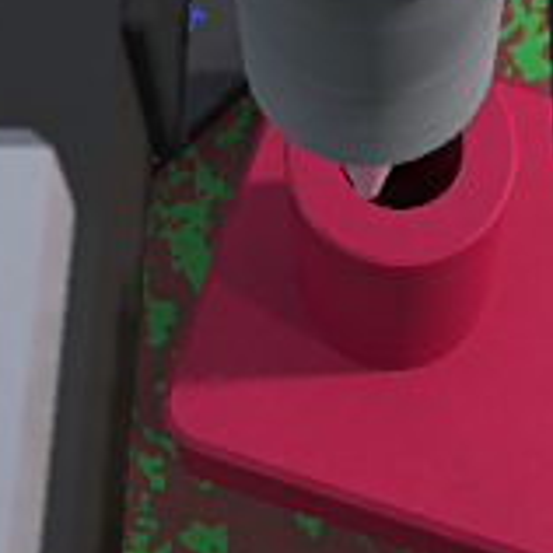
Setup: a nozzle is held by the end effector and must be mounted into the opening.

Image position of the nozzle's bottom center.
(367, 187)
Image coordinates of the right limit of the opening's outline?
(463, 149)
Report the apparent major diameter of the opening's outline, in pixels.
127 px
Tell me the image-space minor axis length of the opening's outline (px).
123 px
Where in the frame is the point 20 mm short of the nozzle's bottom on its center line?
(368, 85)
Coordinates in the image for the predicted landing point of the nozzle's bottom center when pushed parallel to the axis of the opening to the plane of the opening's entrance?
(367, 229)
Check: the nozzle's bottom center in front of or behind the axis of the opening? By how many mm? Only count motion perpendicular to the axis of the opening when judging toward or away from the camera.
In front, 7.1 mm
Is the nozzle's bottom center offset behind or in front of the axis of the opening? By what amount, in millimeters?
In front, 7.1 mm
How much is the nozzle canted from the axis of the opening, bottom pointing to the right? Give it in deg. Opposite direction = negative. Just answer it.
0
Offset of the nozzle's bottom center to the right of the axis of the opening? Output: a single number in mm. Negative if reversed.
-2.6
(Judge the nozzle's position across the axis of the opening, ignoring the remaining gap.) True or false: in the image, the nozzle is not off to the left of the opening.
False
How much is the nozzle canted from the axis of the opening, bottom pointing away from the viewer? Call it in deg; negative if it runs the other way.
-2
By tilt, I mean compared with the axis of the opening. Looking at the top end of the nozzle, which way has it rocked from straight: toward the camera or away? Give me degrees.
Away from the camera, 2°
